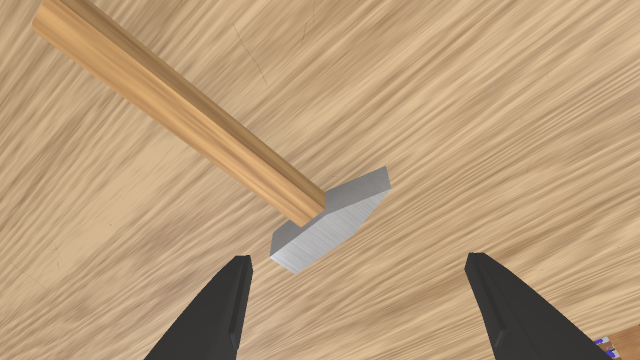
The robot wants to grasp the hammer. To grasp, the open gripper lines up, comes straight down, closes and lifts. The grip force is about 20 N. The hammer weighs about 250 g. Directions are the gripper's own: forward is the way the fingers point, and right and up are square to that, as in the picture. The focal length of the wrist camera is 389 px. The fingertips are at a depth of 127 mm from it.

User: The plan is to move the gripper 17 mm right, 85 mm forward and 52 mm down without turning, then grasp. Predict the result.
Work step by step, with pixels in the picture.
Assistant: Open fingertips: (313, 214) and (433, 212)
Their height above the table: 6 mm
Way in: a finger hits the hammer at (310, 226).
Answer: A finger hits the hammer on the way in.
